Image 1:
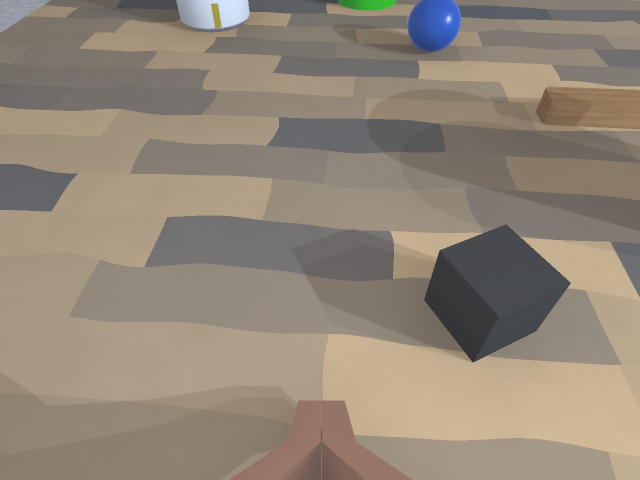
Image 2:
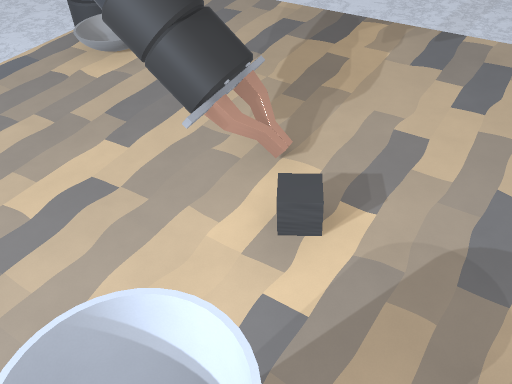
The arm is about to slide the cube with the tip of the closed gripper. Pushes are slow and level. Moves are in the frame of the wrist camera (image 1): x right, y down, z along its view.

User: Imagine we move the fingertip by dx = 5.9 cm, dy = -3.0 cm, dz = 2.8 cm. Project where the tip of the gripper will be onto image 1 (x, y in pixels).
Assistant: (468, 314)

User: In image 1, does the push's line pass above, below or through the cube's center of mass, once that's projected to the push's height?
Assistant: Through it

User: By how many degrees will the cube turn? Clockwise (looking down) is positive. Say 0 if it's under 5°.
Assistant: 0

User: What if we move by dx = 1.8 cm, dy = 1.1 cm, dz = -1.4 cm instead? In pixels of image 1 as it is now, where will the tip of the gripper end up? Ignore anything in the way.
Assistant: (380, 478)

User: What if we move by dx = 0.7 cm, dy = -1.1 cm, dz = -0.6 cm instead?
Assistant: (342, 395)

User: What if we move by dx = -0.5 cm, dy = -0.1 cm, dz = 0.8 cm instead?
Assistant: (306, 409)
